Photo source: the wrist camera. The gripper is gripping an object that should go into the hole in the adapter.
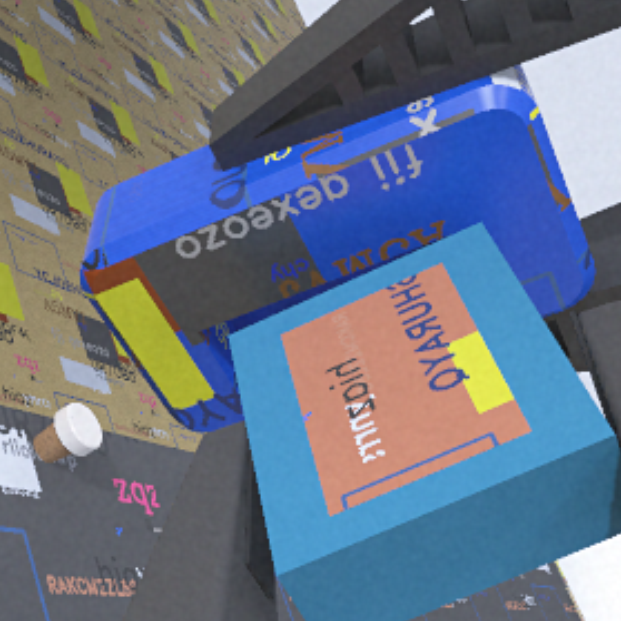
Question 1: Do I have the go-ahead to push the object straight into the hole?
No. Swing the object's tail end 9° left and 3° away from the camera, pivoting on its leading end. Twist it 2° counterclockwise, as seen from its tail end. Move the object 3.8 mm left and 6.7 mm away from the camera. Then guide it straight in.

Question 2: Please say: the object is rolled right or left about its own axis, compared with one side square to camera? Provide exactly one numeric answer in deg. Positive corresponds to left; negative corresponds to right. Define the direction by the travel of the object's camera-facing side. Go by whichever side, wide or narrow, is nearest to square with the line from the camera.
3

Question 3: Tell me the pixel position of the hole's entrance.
[345, 327]

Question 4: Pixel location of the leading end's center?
[371, 318]

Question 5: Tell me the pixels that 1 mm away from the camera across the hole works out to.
5.4

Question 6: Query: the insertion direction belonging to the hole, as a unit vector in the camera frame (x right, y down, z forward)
[0.01, -0.62, 0.78]

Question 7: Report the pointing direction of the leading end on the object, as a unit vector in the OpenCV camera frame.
[-0.14, -0.57, 0.81]

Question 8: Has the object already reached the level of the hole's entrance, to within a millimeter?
no

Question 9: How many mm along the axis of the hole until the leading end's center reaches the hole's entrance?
7.3 mm

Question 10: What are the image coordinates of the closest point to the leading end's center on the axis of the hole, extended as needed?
[347, 358]

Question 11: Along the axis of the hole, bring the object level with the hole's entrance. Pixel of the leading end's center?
[367, 287]
